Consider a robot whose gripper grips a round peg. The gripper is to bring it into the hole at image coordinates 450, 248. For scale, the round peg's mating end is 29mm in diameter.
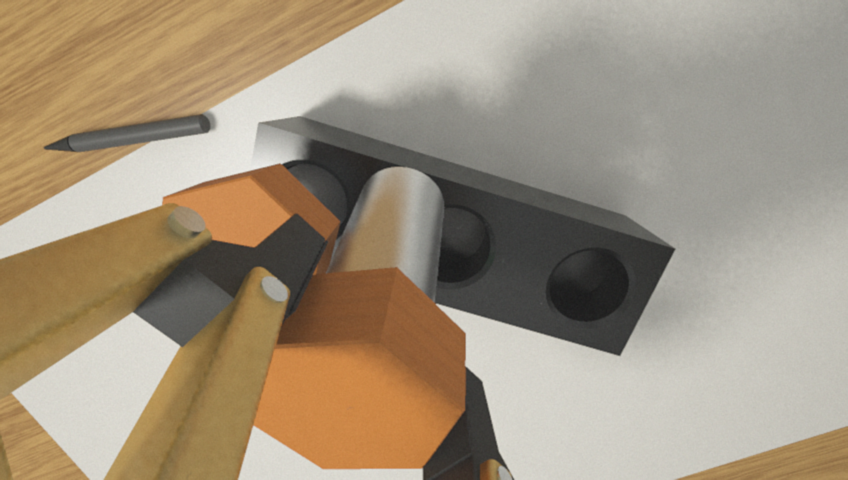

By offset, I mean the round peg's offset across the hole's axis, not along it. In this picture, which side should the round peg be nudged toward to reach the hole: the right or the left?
It should be nudged toward the right.
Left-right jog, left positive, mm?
-19 mm
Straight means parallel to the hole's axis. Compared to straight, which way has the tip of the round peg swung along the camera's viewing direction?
Toward the camera
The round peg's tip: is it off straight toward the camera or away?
Toward, by 16°.
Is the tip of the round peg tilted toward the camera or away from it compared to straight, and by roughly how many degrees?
Toward the camera, 16°
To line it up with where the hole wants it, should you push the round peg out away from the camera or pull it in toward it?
Push out
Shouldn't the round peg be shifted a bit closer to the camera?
No
